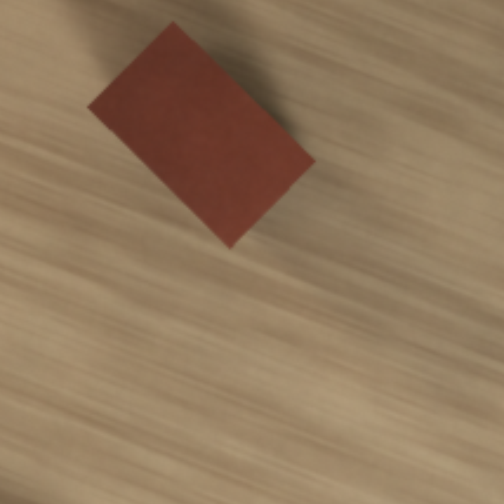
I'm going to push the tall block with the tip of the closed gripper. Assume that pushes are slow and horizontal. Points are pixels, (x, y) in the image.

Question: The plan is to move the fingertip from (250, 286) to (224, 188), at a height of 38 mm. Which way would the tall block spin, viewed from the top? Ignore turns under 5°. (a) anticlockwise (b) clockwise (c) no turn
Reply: c

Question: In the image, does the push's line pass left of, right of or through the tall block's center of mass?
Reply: Through it

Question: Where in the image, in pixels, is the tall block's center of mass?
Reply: (211, 135)

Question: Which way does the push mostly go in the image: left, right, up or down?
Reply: up
